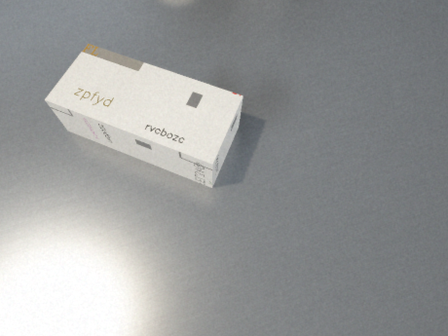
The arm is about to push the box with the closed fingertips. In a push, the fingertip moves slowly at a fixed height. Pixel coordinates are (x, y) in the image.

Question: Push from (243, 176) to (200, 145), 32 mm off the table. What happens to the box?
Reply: It slides along with almost no turn.
